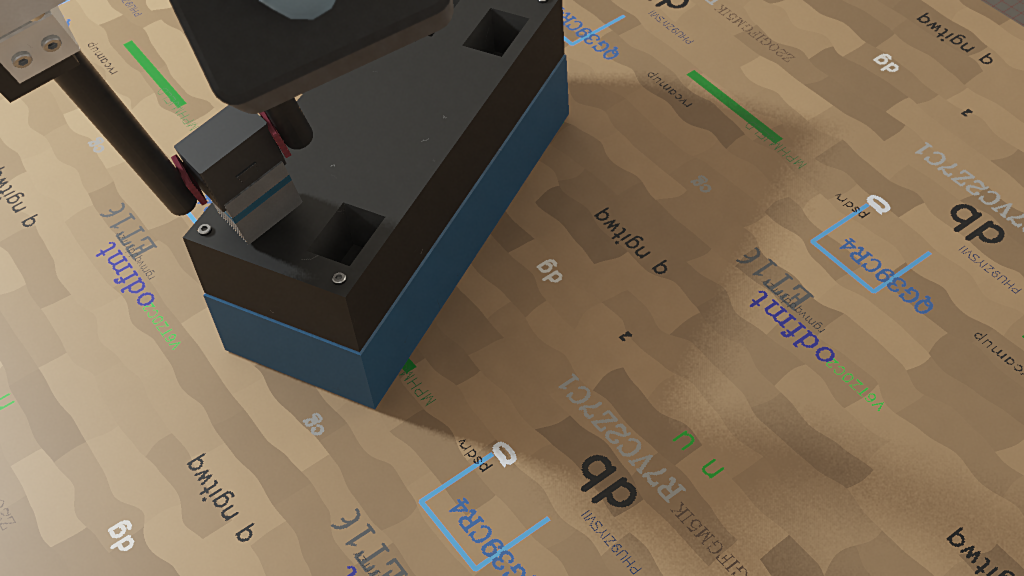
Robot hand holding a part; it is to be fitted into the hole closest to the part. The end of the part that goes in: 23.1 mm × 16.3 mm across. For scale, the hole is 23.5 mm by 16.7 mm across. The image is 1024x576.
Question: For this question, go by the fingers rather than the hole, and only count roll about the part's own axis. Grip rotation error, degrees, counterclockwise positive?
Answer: +13°
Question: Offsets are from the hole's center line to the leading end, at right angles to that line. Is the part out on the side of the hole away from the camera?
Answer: Yes
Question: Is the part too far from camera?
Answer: Yes
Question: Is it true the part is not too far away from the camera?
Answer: No
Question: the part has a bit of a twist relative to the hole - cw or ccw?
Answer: cw
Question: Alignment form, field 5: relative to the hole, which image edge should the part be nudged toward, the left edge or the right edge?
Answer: Right edge
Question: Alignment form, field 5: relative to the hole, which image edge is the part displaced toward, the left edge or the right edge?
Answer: Left edge
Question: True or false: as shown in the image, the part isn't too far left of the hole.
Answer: False
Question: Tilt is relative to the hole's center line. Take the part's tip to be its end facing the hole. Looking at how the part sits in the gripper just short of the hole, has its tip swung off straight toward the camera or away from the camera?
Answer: Its tip has swung 9° away from the camera.
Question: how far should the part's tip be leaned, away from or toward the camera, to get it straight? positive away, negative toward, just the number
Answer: -9°
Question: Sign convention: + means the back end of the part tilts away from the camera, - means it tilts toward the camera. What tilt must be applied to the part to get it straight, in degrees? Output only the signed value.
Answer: +9
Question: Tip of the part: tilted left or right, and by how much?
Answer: Right by 7°
